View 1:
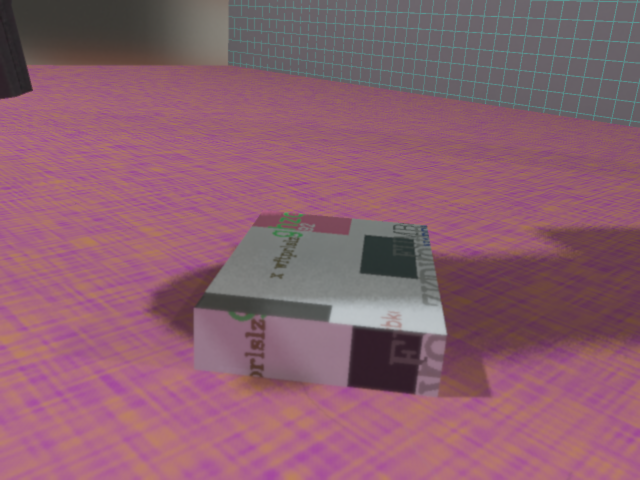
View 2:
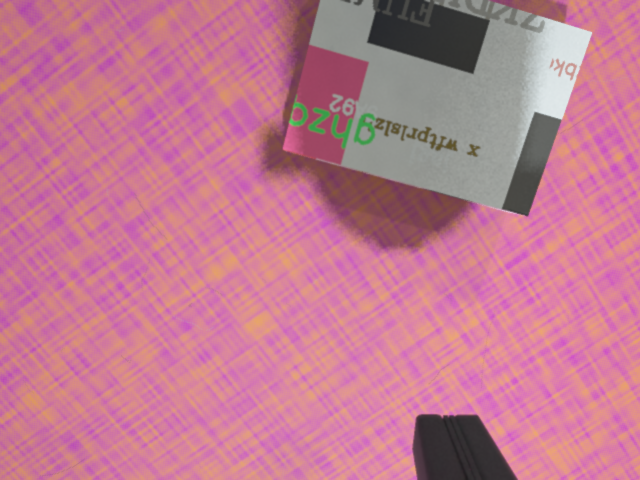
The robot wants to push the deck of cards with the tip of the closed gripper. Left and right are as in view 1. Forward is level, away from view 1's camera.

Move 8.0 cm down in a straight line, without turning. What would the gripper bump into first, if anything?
The table
